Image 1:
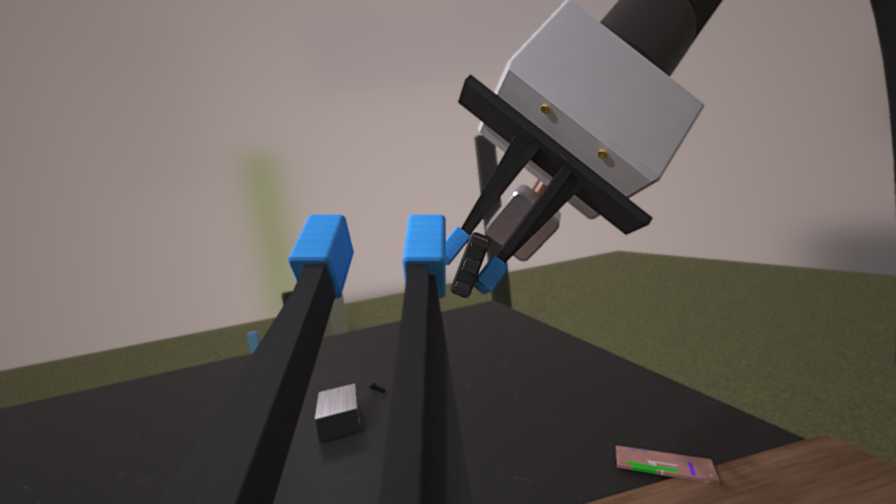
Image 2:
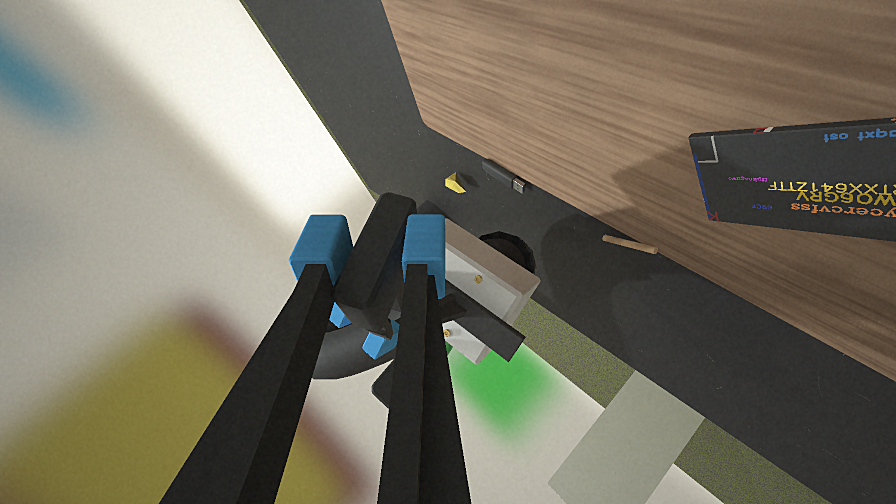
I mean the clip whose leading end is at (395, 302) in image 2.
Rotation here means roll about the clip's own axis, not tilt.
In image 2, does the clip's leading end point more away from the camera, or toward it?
away
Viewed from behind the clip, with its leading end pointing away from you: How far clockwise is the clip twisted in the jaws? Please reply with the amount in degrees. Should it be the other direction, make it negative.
18
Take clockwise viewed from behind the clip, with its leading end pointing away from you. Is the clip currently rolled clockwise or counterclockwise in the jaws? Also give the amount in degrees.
18° clockwise
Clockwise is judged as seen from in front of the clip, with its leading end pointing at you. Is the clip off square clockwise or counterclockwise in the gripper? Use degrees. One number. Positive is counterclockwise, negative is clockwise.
18
